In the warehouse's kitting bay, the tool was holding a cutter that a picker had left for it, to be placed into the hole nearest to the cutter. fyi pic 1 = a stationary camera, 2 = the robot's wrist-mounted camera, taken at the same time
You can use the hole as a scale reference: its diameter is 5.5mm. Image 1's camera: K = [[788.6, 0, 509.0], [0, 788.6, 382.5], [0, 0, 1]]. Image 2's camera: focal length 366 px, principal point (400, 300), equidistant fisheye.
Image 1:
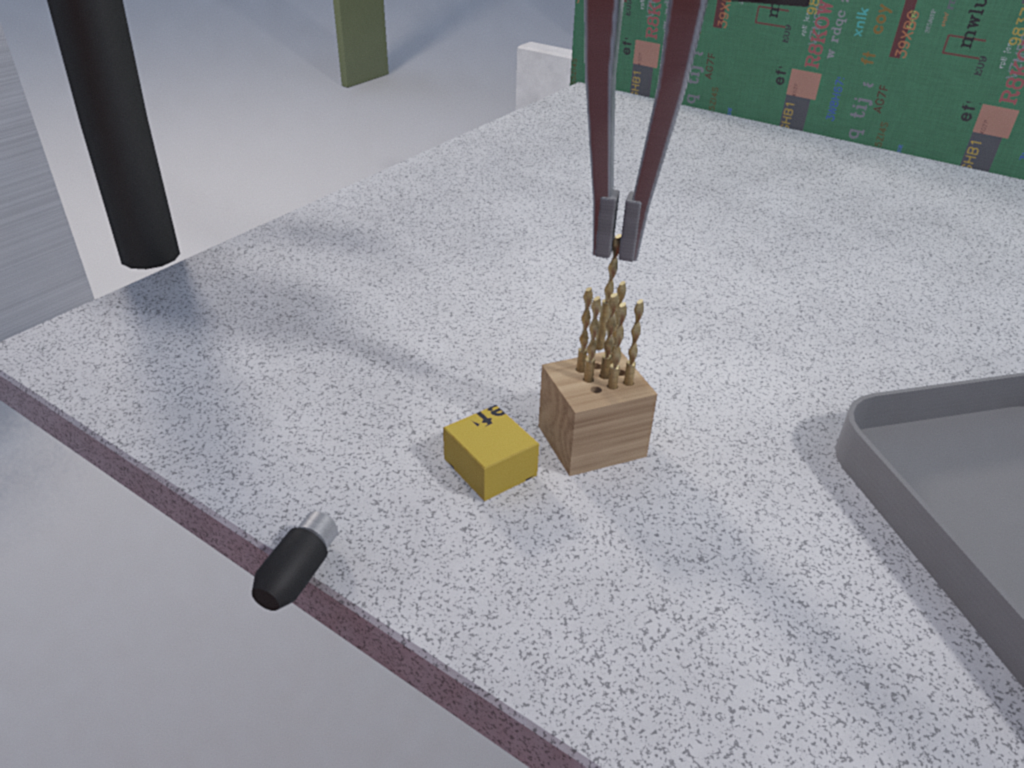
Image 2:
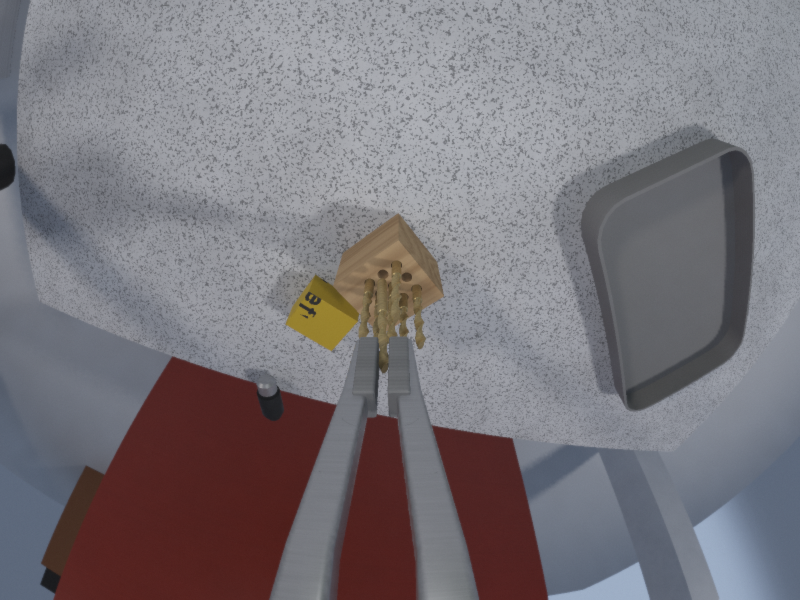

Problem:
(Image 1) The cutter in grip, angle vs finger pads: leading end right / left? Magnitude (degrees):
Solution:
Left, 3°

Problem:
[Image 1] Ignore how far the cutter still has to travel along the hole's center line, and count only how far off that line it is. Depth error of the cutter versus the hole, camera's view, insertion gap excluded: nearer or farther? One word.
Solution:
farther

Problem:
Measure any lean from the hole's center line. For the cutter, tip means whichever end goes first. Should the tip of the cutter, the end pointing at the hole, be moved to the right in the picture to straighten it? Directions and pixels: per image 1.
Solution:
Yes

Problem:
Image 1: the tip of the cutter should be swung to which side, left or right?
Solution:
right
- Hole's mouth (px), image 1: (596, 366)
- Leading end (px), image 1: (598, 348)
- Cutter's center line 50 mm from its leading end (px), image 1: (614, 256)
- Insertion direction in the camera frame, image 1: [-0.02, 0.80, 0.60]
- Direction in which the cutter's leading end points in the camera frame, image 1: [-0.07, 0.79, 0.61]
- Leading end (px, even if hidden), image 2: (381, 282)
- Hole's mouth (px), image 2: (382, 274)
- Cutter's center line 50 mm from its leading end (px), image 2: (384, 350)
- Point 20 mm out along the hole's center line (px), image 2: (381, 295)
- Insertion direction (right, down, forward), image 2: [-0.01, -0.54, 0.84]
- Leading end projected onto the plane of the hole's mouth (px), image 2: (382, 272)
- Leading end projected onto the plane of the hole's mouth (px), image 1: (596, 364)
